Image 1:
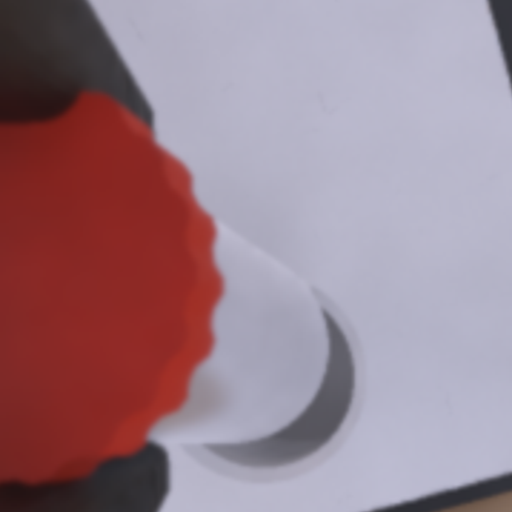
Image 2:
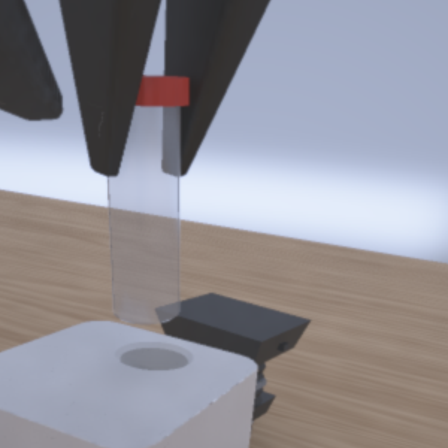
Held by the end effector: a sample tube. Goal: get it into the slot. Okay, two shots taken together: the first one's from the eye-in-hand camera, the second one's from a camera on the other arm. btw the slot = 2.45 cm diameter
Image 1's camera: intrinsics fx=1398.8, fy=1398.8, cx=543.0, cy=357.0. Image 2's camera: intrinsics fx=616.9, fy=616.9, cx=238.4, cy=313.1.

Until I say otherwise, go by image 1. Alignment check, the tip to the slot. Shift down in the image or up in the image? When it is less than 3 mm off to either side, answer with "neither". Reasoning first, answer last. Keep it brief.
Tip at (234, 347), slot at (260, 377)
Gap along the axis ≈ 16.8 mm
Pushed straight in, it lands at (260, 341)
Its miss has a component of 35.8 px up in the image
Scale that way ≈ 7.56 px/mm
Offset = 35.8 / 7.56 = 4.7 mm
Answer: down
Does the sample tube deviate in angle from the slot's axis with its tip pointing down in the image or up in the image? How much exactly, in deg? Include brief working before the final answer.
Tip at (234, 347)
50 mm back along its center line: (105, 309)
If it were straight, that would be at (113, 373)
The difference has a component of 64.2 px up in the image
At about 11.85 px/mm, that's 64.2 / 11.85 = 5.4 mm
Its rear end leans asin(5.4 / 50) = 6° that way, so its tip points down in the image
Answer: down, 6°
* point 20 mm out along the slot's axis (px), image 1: (229, 389)
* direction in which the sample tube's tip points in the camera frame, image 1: [0.00, 0.06, 1.00]
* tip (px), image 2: (146, 312)
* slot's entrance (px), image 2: (154, 355)
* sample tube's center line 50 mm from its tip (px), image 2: (143, 166)
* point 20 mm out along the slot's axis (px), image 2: (157, 302)
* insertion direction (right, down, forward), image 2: [-0.10, 0.95, 0.29]
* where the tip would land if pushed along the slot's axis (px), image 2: (144, 358)
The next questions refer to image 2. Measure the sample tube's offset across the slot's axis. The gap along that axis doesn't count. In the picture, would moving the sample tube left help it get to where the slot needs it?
No
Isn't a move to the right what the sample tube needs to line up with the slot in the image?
Yes
